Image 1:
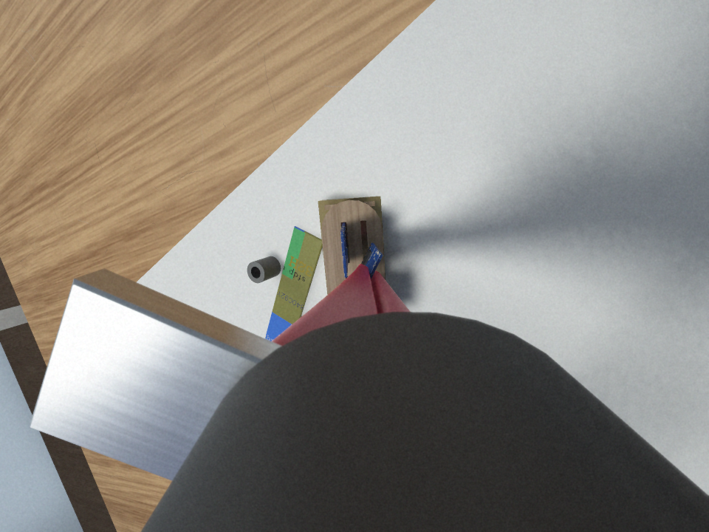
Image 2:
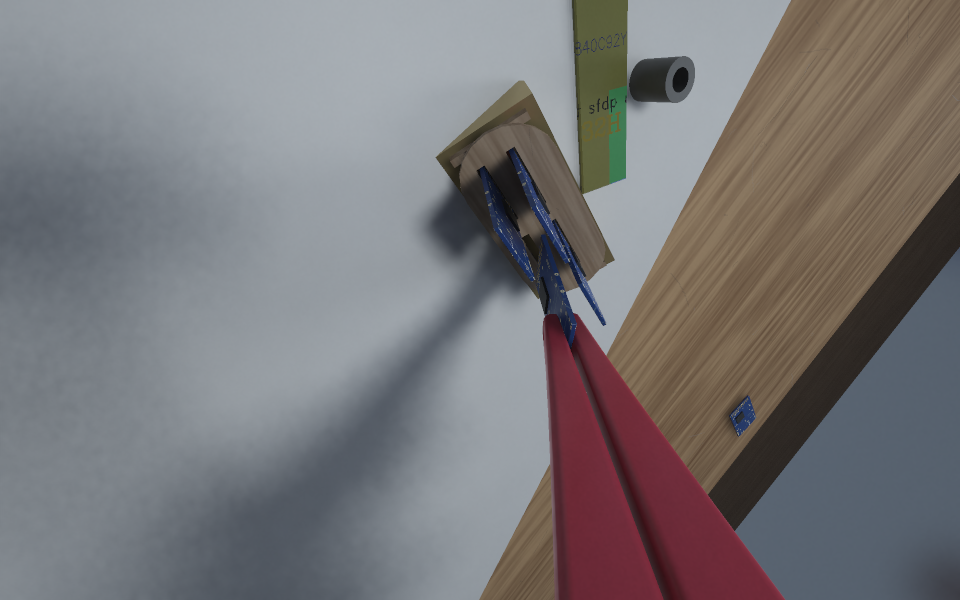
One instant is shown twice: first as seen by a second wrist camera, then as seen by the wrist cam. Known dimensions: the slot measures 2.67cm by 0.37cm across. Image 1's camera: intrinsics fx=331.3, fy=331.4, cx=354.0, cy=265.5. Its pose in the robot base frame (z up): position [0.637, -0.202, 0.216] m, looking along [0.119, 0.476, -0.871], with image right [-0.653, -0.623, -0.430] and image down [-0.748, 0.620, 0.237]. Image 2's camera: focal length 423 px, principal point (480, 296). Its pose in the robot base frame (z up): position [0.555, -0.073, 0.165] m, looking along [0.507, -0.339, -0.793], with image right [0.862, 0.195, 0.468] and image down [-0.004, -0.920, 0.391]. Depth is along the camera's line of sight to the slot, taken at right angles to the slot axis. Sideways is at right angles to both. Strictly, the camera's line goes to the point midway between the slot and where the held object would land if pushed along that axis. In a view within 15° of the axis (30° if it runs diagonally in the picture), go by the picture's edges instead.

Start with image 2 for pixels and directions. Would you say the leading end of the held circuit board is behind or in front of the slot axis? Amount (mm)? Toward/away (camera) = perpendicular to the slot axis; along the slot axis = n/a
in front, 9.8 mm

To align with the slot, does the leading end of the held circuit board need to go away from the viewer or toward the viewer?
away
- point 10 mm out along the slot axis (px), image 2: (543, 271)
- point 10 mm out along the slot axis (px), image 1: (365, 244)
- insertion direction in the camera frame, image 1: [-0.01, -0.23, 0.97]
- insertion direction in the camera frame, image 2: [-0.11, -0.66, 0.75]
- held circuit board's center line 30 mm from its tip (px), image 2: (557, 315)
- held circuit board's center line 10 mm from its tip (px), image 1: (364, 264)
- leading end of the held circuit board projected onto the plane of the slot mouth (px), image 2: (532, 239)

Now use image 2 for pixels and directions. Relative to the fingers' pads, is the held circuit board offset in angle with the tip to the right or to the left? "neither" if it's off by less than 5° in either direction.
neither
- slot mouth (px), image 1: (364, 241)
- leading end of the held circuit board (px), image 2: (540, 260)

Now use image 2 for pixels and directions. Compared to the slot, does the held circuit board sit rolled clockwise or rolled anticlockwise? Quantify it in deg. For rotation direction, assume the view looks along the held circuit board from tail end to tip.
clockwise, 31°
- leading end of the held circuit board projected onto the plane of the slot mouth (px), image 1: (362, 256)

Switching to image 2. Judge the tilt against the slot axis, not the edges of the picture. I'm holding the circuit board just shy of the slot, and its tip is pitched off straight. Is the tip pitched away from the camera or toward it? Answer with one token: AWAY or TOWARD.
TOWARD
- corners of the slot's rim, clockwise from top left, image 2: (520, 238), (528, 233), (555, 275), (548, 278)
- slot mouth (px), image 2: (538, 257)
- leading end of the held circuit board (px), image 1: (363, 261)
